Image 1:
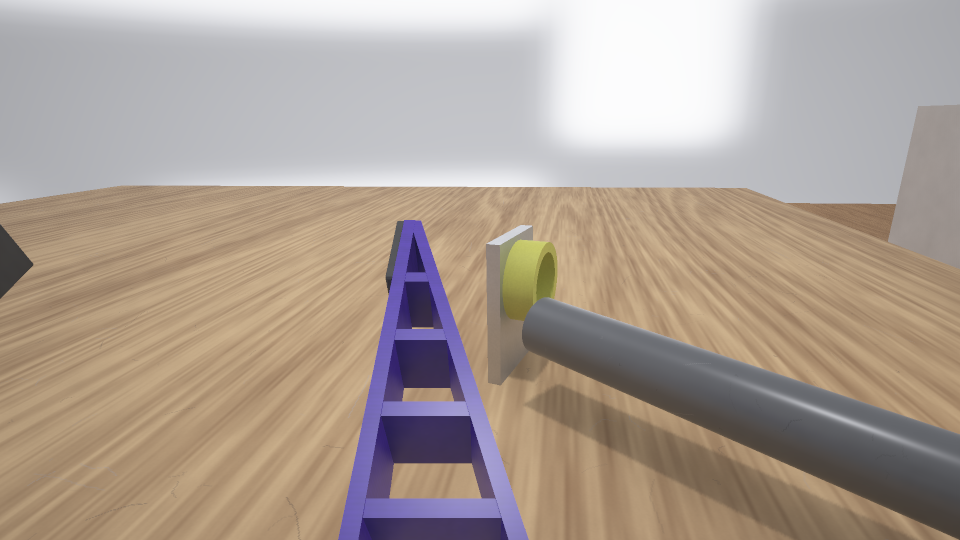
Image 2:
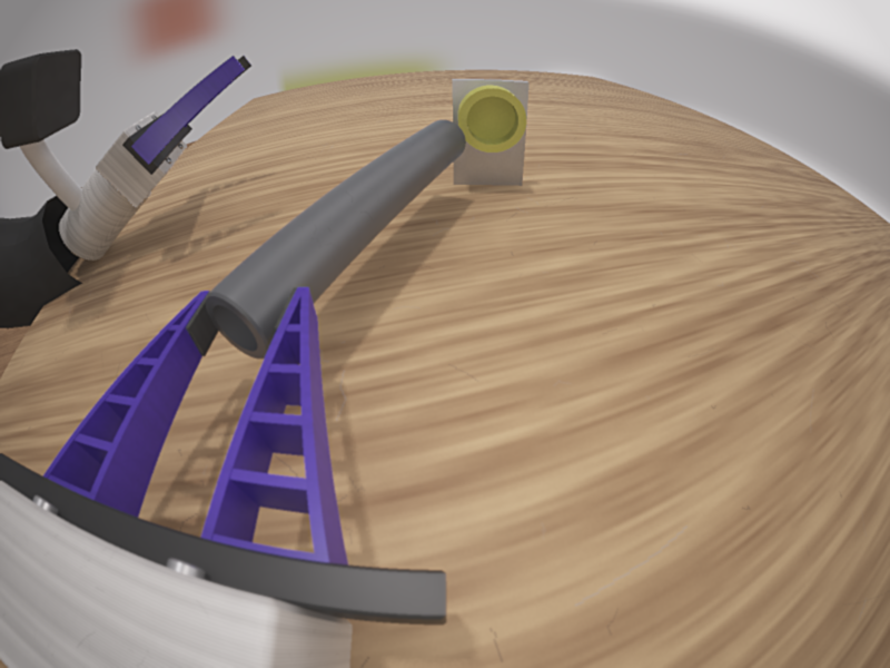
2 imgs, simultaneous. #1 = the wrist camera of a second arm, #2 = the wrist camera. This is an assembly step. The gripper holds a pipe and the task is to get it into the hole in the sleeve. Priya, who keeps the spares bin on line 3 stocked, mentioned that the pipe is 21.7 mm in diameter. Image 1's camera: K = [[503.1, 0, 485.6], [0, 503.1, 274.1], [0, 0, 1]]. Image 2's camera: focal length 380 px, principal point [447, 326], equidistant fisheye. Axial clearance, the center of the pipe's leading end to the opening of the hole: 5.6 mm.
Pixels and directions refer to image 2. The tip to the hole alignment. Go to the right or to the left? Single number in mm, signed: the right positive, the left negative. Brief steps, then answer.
Tip at [444, 140], hole at [492, 121]
Gap along the axis ≈ 5.6 mm
Pushed straight in, it lands at [445, 137]
Its miss has a component of 47.5 px to the left
Scale that way ≈ 2.01 px/mm
Offset = 47.5 / 2.01 = 23.6 mm
So: +23.6

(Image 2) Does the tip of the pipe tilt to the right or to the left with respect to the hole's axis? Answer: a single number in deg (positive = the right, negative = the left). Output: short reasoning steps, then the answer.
Tip at [444, 140]
50 mm back along its center line: [397, 177]
If it were straight, that would be at [444, 174]
The difference has a component of 47.8 px to the left
At about 2.63 px/mm, that's 47.8 / 2.63 = 18.2 mm
Its back end leans asin(18.2 / 50) = 21° that way, so its tip points to the right
So: +21

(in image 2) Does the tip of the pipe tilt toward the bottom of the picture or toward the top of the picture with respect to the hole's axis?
up

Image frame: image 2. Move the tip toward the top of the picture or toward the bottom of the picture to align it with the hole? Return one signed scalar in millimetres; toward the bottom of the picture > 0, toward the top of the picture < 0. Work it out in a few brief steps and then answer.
Tip at [444, 140], hole at [492, 121]
Gap along the axis ≈ 5.6 mm
Pushed straight in, it lands at [445, 137]
Its miss has a component of 17.4 px toward the bottom of the picture
Scale that way ≈ 1.87 px/mm
Offset = 17.4 / 1.87 = 9.3 mm
So: -9.3
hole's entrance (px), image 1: [546, 282]
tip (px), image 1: [540, 324]
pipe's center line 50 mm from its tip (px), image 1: [665, 372]
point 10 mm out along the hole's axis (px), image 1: [569, 285]
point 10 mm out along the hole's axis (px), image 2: [495, 125]
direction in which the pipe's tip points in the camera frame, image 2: [0.36, -0.67, 0.65]
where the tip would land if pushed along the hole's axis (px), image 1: [526, 322]
